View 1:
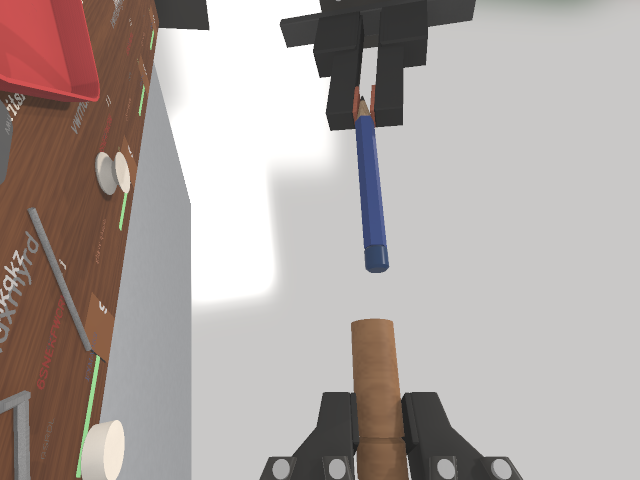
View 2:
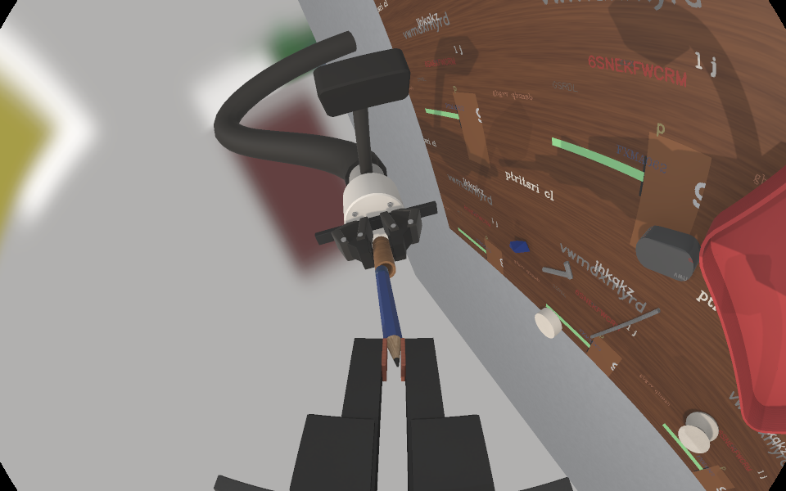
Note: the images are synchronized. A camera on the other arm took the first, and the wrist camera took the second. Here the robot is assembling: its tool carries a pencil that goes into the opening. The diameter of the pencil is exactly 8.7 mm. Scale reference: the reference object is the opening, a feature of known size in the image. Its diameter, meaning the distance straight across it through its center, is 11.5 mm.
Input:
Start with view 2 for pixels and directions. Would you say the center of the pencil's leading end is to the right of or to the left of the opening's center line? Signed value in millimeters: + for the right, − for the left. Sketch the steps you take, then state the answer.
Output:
Leading end at (381, 270), opening at (385, 270)
Gap along the axis ≈ 16.9 mm
Pushed straight in, it lands at (379, 258)
Its miss has a component of 4.0 px to the left
Scale that way ≈ 1.37 px/mm
Offset = 4.0 / 1.37 = 2.9 mm
Answer: -2.9
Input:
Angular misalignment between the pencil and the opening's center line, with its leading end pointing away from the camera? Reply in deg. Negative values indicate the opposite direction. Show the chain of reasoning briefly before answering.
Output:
If it were straight, the pencil would be seen about 30° from end-on
It's seen about 27° from end-on
Its rear end leans 30 - 27 = 3° nearer to the camera, so its leading end points further from the camera
Answer: 3
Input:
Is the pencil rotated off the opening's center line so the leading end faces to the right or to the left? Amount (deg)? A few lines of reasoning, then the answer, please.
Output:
Leading end at (381, 270)
50 mm back along its center line: (388, 314)
If it were straight, that would be at (388, 318)
The difference has a component of 0.6 px to the right
At about 1.95 px/mm, that's 0.6 / 1.95 = 0.3 mm
Its rear end leans asin(0.3 / 50) = 0° that way
Answer: 0°
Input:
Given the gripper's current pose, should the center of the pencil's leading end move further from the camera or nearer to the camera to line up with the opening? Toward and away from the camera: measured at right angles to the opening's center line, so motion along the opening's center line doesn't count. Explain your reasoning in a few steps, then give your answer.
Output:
View 2: leading end at (381, 270), opening at (385, 270)
View 1: leading end at (377, 270), opening at (371, 323)
Let g be the gap along the axis, d the offset away from view 2's camera, and s the offset to the right in view 2
s ≈ -2.9 mm
In view 2 it looks -0.4 mm out along the axis: 0.5 g + 0.86 d + 0.01 s = -0.4
In view 1 it looks 18.6 mm out along the axis: 0.98 g - 0.21 d + 0.01 s = 18.6
Solving: g = 16.8 mm, d = -10.2 mm
Answer: Further
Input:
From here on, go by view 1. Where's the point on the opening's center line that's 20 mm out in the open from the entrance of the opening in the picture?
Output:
(368, 272)
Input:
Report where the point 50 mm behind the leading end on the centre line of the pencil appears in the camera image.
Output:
(367, 158)
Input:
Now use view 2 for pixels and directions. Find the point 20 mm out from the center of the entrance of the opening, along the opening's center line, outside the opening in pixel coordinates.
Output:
(388, 284)
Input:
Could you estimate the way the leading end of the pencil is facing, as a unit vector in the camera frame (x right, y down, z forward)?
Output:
[-0.11, -0.37, 0.92]
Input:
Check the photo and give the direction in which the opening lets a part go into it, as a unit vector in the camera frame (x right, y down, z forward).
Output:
[-0.11, -0.42, 0.90]
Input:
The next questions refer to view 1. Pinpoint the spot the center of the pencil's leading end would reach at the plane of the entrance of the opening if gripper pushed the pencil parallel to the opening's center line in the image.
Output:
(381, 316)
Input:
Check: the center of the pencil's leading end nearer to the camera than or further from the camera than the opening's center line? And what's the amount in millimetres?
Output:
Nearer, 10.0 mm
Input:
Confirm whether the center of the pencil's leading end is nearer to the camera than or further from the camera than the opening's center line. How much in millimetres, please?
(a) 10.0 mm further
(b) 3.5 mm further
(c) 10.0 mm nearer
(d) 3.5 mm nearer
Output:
c
